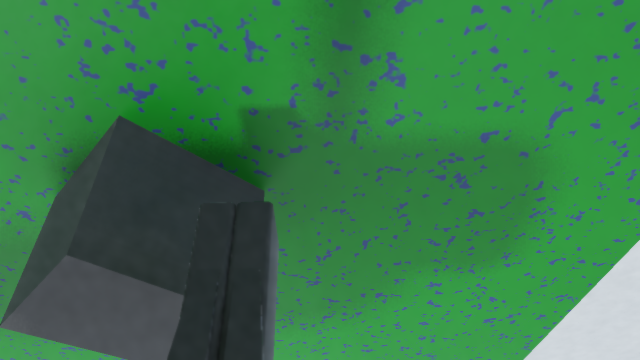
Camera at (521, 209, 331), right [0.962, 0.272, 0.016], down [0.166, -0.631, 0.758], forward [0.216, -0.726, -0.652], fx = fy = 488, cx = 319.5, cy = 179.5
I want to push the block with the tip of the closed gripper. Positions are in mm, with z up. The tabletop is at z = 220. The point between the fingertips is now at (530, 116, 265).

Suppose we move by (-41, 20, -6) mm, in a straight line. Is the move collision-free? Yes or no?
Yes

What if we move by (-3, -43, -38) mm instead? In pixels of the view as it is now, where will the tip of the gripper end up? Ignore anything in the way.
(224, 204)

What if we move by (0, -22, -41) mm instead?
(242, 158)

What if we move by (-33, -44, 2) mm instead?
(98, 300)
